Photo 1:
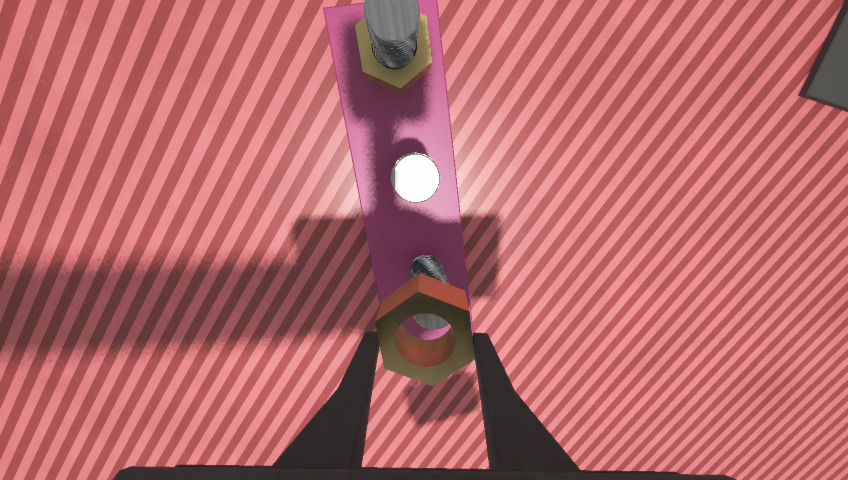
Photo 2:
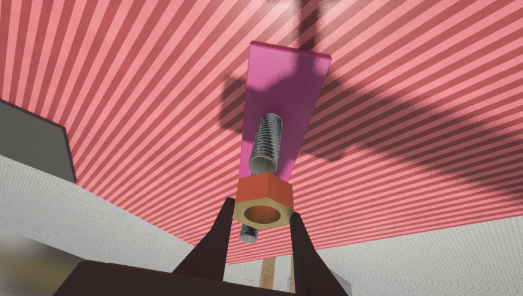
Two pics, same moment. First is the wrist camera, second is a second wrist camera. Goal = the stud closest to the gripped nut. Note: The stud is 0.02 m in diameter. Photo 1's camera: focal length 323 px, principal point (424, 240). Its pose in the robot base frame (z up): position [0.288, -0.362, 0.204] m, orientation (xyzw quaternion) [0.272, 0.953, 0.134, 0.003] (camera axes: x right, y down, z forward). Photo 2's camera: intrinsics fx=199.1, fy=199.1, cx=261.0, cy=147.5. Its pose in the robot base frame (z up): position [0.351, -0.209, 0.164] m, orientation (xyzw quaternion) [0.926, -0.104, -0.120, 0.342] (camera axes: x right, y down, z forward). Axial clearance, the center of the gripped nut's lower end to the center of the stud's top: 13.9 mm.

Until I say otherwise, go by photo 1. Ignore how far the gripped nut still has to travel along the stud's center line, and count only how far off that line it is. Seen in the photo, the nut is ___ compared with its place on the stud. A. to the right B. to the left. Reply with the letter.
B
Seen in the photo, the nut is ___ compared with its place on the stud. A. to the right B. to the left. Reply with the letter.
B
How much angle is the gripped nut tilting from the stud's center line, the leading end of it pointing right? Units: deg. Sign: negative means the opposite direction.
6
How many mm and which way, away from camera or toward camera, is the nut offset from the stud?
5.6 mm toward the camera.
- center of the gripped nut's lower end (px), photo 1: (426, 316)
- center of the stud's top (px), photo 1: (434, 310)
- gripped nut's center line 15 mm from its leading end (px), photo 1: (425, 337)
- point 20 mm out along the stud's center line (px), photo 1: (439, 335)
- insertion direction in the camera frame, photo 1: [-0.07, -0.26, 0.96]
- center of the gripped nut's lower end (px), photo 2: (263, 190)
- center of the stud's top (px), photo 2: (262, 166)
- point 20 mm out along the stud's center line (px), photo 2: (257, 191)
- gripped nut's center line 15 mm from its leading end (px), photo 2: (262, 212)
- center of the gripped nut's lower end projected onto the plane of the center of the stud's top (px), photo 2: (266, 173)
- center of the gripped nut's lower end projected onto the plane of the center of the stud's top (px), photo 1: (424, 301)
